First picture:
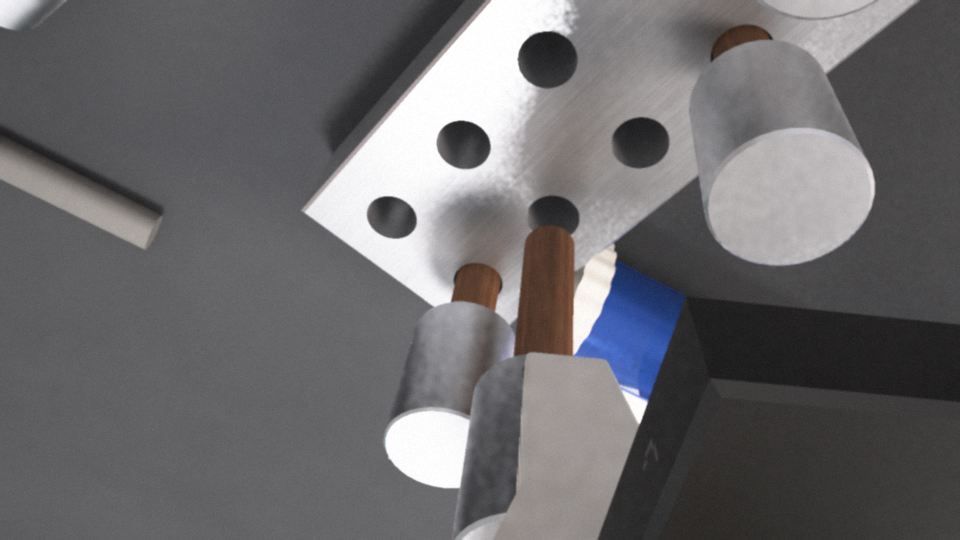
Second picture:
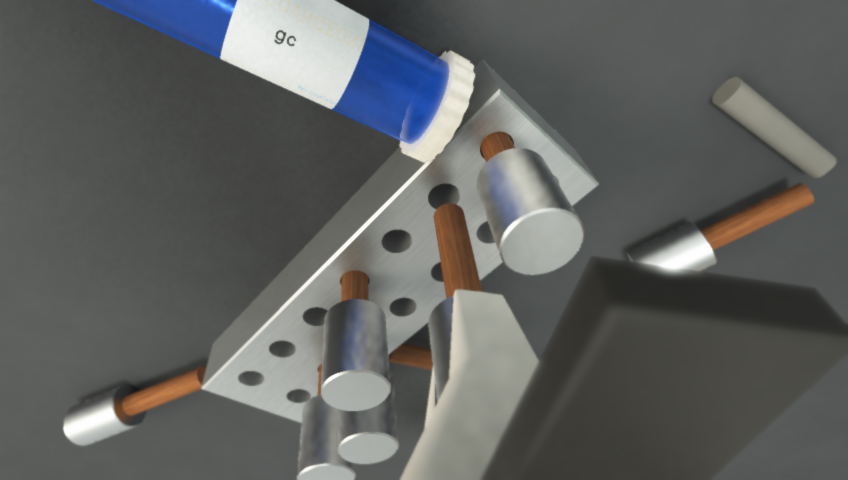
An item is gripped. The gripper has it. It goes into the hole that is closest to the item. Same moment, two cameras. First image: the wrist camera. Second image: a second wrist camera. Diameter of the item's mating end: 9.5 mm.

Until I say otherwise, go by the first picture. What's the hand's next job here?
It's lined up and straight, so guide it straight in.
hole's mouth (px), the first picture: (552, 218)
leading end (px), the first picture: (549, 246)
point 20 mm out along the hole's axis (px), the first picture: (546, 279)
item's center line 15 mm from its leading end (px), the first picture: (546, 294)
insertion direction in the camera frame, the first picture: [0.13, -0.60, 0.79]
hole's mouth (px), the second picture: (444, 197)
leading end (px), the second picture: (448, 215)
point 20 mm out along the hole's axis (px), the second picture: (453, 235)
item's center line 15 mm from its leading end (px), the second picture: (455, 247)
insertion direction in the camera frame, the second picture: [-0.11, -0.63, 0.77]
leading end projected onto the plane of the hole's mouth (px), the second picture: (444, 197)
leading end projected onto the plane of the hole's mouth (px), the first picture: (552, 217)
